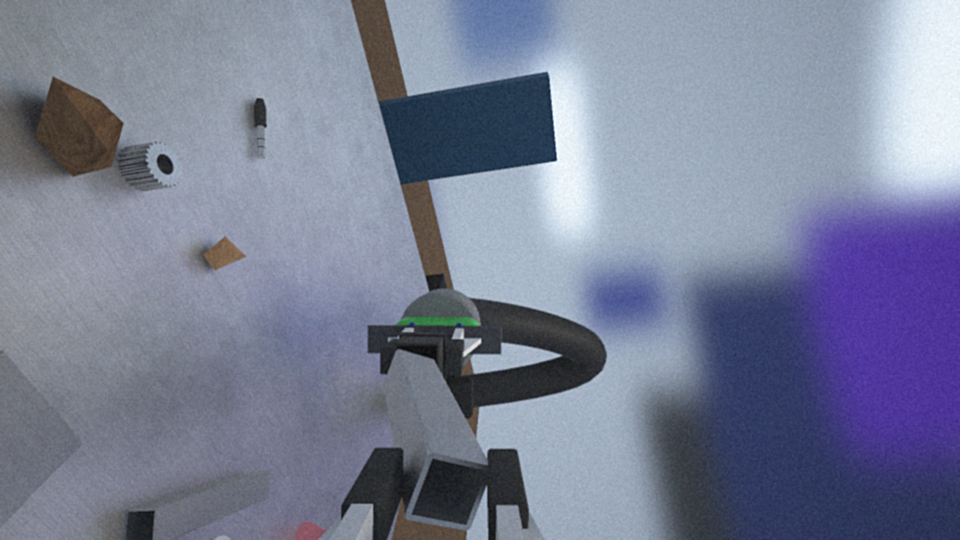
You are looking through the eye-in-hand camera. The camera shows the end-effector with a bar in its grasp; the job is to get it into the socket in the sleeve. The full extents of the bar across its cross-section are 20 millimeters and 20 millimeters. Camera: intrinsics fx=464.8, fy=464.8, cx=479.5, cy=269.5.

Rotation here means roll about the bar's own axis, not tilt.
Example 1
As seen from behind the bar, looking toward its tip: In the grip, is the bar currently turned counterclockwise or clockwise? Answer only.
Clockwise
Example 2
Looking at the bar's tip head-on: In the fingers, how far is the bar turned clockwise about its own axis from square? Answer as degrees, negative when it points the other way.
-21
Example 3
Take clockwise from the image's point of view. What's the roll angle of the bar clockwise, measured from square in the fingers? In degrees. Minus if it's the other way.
21
